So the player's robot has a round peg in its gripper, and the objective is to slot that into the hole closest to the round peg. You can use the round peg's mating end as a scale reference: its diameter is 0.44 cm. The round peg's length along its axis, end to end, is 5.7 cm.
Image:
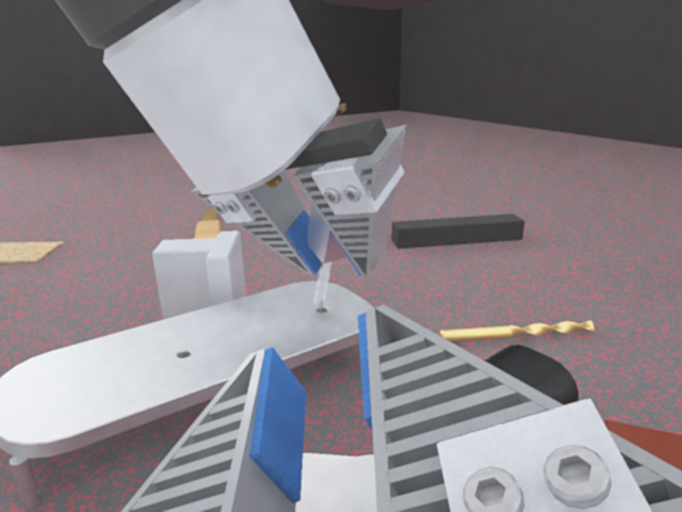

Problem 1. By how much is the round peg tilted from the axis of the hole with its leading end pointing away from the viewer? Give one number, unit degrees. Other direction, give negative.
18

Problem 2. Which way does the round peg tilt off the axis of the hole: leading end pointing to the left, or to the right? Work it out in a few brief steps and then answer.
Leading end at [317, 307]
30 mm back along its center line: [328, 255]
If it were straight, that would be at [315, 243]
The difference has a component of 12.0 px to the right
At about 2.44 px/mm, that's 12.0 / 2.44 = 4.9 mm
Its tail end leans asin(4.9 / 30) = 9° that way, so its leading end points to the left
Final answer: left

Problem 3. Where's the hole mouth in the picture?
[322, 309]

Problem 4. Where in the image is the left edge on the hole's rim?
[316, 309]

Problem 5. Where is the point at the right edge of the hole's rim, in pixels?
[327, 309]

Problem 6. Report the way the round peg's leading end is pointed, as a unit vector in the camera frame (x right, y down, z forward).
[-0.15, 0.76, 0.64]

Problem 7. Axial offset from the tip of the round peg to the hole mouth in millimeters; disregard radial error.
1.2 mm

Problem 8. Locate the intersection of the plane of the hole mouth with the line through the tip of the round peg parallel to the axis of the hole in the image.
[318, 309]
